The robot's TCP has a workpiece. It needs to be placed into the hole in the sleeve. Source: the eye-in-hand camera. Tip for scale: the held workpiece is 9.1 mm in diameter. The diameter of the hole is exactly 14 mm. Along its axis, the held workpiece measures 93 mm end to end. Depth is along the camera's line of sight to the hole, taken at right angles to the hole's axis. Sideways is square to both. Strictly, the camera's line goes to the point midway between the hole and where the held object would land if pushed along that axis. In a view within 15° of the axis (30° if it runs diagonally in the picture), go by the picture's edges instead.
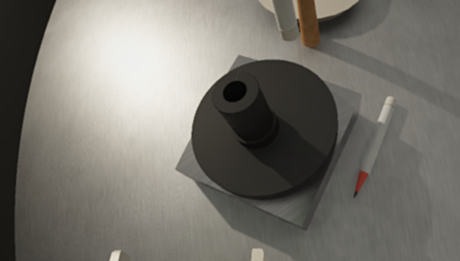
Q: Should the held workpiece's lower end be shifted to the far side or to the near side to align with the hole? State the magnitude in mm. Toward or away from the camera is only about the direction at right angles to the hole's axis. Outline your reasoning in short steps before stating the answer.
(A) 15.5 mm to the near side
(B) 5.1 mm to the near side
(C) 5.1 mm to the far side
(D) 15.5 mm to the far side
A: Lower end at (290, 35), hole at (234, 91)
Gap along the axis ≈ 21.5 mm
Pushed straight in, it lands at (295, 59)
Its miss has a component of 7.4 px to the far side
Scale that way ≈ 1.46 px/mm
Offset = 7.4 / 1.46 = 5.1 mm
So: B
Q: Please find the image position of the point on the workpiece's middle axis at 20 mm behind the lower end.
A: (284, 8)
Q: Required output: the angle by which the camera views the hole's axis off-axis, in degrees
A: 35°
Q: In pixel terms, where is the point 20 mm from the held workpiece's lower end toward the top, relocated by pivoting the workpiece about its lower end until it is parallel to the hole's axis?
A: (284, 8)
